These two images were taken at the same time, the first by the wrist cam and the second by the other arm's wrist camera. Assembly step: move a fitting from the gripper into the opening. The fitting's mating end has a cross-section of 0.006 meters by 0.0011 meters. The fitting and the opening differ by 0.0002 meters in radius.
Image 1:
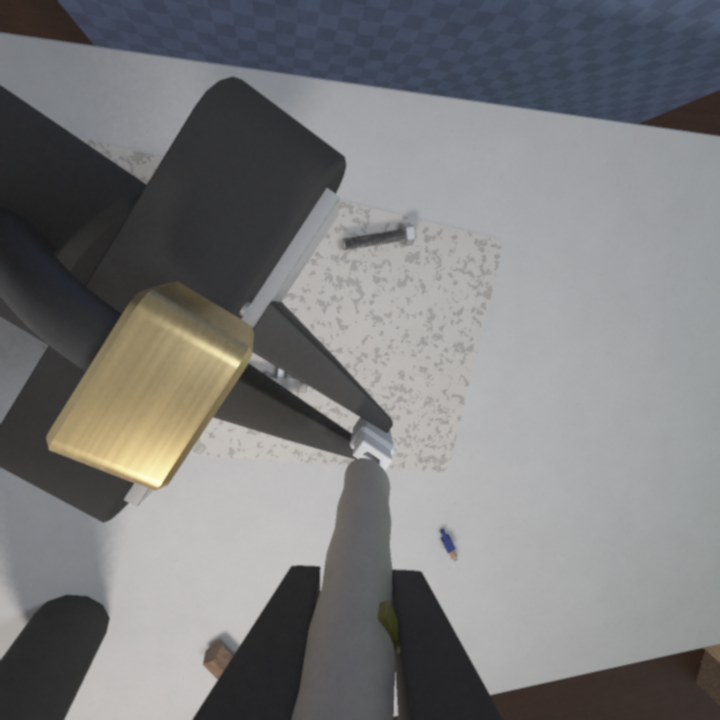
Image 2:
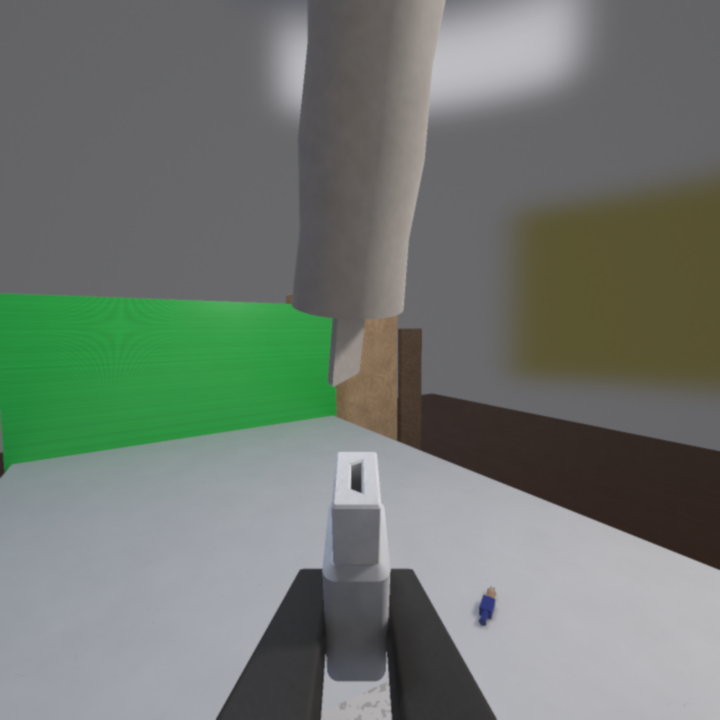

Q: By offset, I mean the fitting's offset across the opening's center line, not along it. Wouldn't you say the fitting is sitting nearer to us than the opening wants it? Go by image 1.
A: Yes
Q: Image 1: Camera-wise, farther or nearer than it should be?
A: Nearer
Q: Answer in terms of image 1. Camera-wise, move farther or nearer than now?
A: Farther
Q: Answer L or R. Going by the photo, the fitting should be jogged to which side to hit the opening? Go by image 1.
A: R
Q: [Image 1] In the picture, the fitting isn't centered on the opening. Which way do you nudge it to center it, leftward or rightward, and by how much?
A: Rightward, 1.2 mm
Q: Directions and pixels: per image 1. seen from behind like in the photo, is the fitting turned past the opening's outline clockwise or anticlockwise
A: clockwise
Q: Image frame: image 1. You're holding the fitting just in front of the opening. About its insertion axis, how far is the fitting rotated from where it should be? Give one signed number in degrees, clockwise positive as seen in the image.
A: +31°
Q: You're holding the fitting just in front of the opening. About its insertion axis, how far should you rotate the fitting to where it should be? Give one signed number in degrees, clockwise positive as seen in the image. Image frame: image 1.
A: -31°
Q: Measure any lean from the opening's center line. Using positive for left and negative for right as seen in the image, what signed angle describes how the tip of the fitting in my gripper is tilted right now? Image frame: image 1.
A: -2°
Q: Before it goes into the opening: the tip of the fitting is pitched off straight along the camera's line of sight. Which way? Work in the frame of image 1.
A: Toward the lens
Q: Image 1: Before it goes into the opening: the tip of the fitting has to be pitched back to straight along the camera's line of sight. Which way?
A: Away from the lens
